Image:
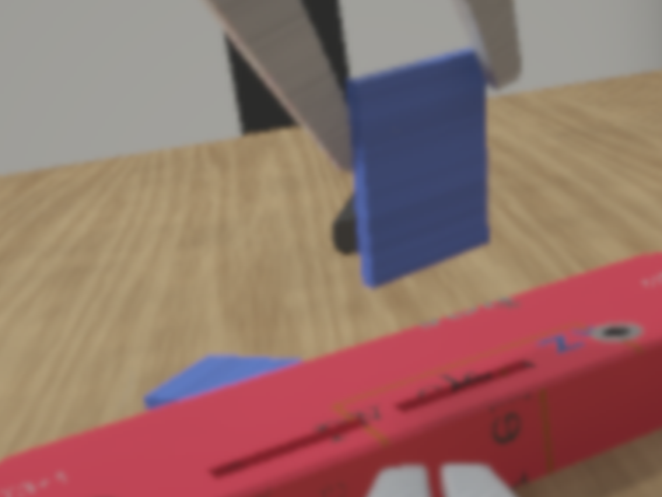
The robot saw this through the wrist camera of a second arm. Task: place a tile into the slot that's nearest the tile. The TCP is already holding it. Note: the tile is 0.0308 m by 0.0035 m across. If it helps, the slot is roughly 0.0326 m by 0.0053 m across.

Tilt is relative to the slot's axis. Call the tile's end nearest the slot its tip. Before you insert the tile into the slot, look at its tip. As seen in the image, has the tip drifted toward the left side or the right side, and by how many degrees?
The left side, 4 degrees
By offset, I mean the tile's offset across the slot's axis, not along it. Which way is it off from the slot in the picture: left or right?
Left
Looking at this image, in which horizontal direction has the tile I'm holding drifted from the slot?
To the left.
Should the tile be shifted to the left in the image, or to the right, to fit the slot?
It should be shifted to the right.
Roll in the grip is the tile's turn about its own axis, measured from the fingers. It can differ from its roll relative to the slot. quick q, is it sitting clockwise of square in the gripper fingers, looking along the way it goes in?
no
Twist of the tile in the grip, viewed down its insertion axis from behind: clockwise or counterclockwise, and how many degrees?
Counterclockwise 16°
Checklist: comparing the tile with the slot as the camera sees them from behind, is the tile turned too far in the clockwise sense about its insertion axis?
No
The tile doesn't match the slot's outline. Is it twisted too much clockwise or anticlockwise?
anticlockwise
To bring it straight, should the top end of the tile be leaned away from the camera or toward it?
Lean it 9 degrees away from the camera.
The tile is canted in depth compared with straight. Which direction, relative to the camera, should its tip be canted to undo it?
Toward the camera
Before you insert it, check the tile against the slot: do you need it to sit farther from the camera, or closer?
Closer
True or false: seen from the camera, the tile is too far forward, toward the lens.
False
